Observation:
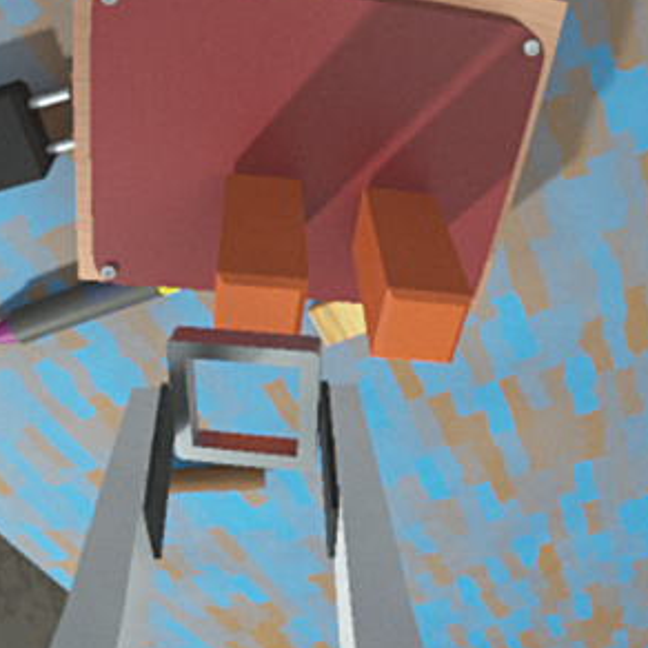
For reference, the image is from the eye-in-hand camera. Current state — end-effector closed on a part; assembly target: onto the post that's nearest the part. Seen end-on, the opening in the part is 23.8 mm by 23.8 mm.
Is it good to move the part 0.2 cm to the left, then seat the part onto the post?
No. That move goes the wrong way. Swing the part's rear end 9° to the right and 6° away from the viewer, pivoting on its leading end. Twist it 7° clockwise, as seen from its rear end. Shift the part 0.2 cm to the right. Then guide it straight on.

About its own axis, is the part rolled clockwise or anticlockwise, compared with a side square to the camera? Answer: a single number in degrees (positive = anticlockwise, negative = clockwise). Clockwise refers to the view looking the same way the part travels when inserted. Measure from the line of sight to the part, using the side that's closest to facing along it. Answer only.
15
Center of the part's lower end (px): [248, 391]
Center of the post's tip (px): [258, 317]
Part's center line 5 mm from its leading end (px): [244, 405]
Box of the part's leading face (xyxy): [173, 324, 322, 453]
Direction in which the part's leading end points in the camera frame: [0.15, -0.54, 0.83]
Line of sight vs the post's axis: 37°
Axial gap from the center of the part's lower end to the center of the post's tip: 2.7 cm
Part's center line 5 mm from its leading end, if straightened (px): [248, 407]
